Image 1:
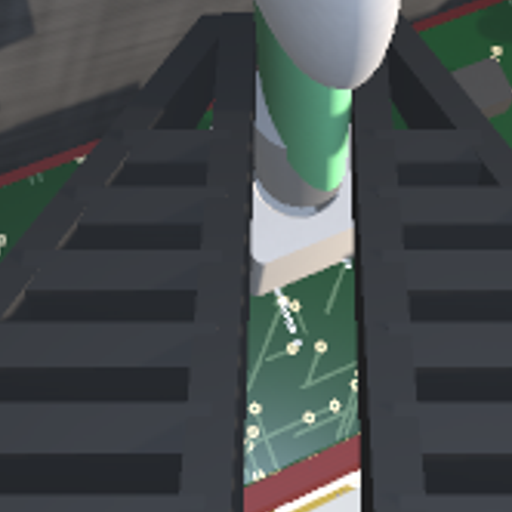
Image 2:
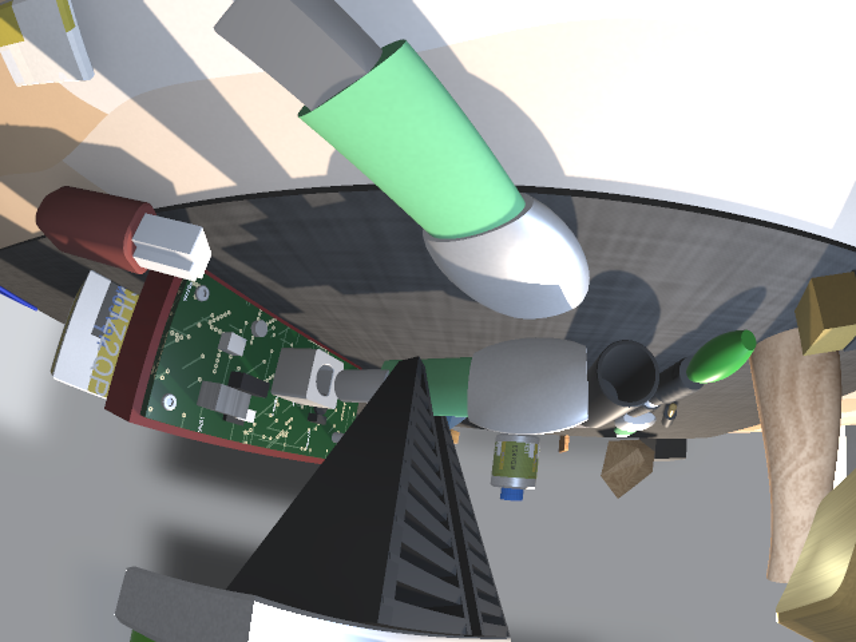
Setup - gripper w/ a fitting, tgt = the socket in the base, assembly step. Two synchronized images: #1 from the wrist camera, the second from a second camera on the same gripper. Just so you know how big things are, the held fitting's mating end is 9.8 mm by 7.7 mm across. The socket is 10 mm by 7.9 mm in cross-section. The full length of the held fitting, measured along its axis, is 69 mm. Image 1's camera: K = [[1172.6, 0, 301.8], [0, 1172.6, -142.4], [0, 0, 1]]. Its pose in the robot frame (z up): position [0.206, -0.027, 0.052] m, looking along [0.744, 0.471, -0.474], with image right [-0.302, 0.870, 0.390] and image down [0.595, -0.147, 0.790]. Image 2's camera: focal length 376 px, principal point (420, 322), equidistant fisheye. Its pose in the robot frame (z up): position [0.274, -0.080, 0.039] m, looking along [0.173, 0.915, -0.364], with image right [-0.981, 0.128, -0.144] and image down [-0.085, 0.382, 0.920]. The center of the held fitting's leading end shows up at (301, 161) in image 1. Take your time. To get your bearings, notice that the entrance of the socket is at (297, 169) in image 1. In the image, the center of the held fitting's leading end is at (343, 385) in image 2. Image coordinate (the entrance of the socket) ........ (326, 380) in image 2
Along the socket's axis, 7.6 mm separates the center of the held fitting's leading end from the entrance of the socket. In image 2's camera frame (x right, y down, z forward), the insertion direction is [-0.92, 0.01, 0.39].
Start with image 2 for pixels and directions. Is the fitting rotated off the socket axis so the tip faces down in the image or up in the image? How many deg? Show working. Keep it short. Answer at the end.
Tip at (343, 385)
50 mm back along its center line: (509, 385)
If it were straight, that would be at (511, 396)
The difference has a component of 10.9 px up in the image
At about 4.02 px/mm, that's 10.9 / 4.02 = 2.7 mm
Its tail end leans asin(2.7 / 50) = 3° that way, so its tip points down in the image
So: 3° down
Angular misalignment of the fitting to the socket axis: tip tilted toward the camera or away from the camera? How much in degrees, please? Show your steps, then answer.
If it were straight, the fitting would be seen about 55° from end-on
It's seen about 52° from end-on
Its tail end leans 55 - 52 = 3° toward the camera, so its tip points away from the camera
So: 3° away
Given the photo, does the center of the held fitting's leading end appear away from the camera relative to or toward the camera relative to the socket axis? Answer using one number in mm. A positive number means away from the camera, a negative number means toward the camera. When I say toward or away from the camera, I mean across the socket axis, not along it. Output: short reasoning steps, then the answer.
Image 2: tip at (343, 385), socket at (326, 380)
Image 1: tip at (301, 161), socket at (297, 169)
Let g be the gap along the axis, d the offset away from image 2's camera, and s the offset downward in image 2
s ≈ 1.3 mm
In image 2 it looks 5.4 mm out along the axis: 0.8 g + 0.61 d = 5.4
In image 1 it looks 0.2 mm across the axis (right is positive): 0.67 d + 0.74 s = 0.2
Solving: g = 7.6 mm, d = -1.1 mm
So: -1.1
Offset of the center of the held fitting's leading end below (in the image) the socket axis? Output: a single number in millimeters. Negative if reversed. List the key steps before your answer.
Tip at (343, 385), socket at (326, 380)
Gap along the axis ≈ 7.6 mm
Pushed straight in, it lands at (324, 383)
Its miss has a component of 4.0 px down in the image
Scale that way ≈ 3.17 px/mm
Offset = 4.0 / 3.17 = 1.3 mm
So: 1.3
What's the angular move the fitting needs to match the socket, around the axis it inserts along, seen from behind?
4 degrees counterclockwise
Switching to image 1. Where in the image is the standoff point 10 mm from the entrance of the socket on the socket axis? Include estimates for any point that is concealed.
(304, 138)
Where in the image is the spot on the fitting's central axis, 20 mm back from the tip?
(301, 86)
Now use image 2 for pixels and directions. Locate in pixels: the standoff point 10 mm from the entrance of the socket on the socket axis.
(352, 382)
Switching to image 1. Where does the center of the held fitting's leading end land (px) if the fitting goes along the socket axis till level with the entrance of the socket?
(296, 184)
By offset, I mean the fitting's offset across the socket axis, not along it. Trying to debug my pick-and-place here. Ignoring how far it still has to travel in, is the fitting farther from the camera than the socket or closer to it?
Closer
